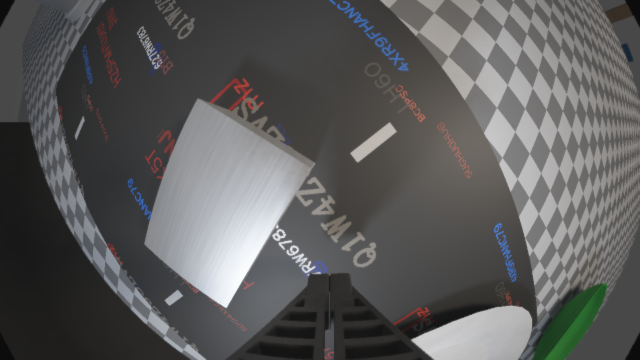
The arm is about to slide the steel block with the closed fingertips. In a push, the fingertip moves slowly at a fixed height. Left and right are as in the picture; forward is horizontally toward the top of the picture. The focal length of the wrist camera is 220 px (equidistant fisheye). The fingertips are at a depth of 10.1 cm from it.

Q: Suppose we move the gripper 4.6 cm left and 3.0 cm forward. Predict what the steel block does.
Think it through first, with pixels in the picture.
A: The push goes from (329, 283) to (233, 224).
In the picture, it goes mostly left.
The center of mass is at (221, 206). Projected to the push's height, it's at (213, 210).
The push's line passes through the center of mass.
Pushing left, through the center of mass, slides it with almost no turn.
Answer: It slides along with almost no turn.

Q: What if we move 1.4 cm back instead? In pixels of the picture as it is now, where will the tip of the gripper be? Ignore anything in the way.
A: (329, 303)
